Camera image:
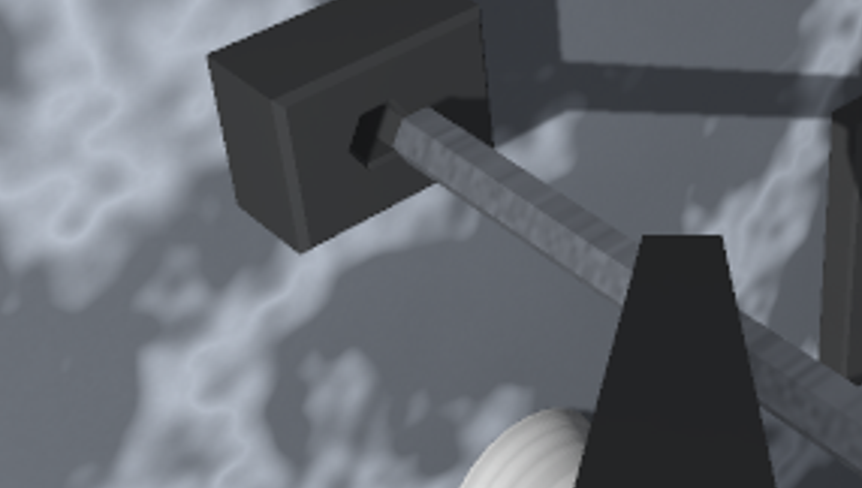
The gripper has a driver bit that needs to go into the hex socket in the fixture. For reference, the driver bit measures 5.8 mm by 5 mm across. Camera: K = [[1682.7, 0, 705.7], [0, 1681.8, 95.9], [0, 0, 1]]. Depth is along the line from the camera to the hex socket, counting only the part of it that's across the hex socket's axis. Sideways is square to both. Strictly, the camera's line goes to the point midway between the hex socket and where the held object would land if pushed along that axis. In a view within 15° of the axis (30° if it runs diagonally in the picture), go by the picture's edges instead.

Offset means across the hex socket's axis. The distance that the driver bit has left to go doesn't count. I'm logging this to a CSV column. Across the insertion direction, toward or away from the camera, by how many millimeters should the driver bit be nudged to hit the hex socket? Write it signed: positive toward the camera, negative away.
1.4
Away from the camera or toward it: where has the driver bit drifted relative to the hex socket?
Away from it
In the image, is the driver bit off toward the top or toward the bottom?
Top
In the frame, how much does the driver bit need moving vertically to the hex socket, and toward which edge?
1.9 mm, toward the bottom edge
